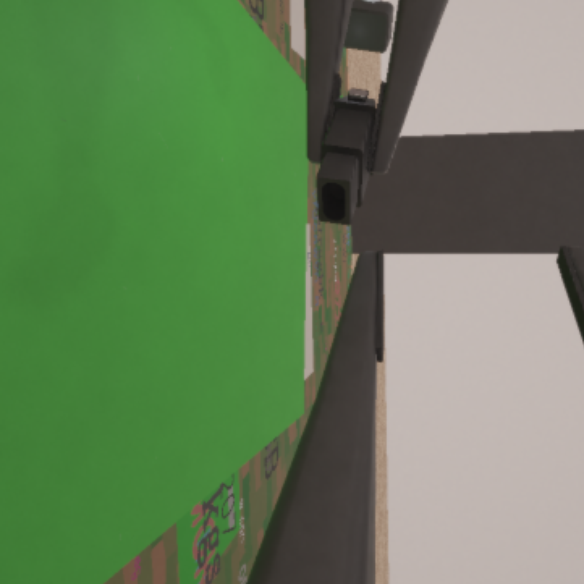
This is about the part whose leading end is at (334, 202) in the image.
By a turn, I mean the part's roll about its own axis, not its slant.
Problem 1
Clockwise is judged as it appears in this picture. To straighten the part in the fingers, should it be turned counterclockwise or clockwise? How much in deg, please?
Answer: Clockwise, 1.9°
